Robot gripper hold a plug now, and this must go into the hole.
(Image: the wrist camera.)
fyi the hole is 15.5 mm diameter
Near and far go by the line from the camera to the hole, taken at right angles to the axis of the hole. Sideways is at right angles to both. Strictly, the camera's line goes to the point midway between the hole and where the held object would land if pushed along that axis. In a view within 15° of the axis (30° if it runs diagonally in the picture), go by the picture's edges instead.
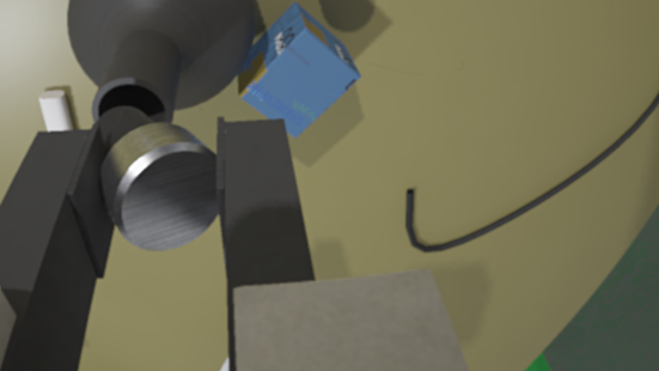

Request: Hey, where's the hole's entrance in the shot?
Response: (131, 114)
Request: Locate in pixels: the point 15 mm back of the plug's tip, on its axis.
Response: (147, 168)
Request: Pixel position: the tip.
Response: (121, 136)
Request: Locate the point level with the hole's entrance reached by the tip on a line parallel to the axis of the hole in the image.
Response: (128, 114)
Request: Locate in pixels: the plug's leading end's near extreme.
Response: (126, 106)
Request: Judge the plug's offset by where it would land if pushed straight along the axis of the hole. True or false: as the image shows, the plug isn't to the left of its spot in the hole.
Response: False
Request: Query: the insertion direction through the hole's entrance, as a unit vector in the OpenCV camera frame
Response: [-0.06, -0.50, 0.86]
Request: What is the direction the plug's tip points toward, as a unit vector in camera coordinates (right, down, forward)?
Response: [-0.54, -0.33, 0.78]
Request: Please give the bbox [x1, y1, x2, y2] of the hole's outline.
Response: [97, 84, 166, 143]
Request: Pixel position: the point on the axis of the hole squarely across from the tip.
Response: (125, 137)
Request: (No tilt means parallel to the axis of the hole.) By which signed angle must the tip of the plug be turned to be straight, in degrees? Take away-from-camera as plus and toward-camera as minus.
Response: -18°
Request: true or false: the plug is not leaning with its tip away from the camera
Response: false
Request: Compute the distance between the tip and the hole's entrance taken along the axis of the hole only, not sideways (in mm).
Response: 9
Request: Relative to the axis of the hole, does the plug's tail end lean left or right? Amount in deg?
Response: 25 degrees right
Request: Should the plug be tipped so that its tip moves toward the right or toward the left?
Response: Its tip should move toward the right.
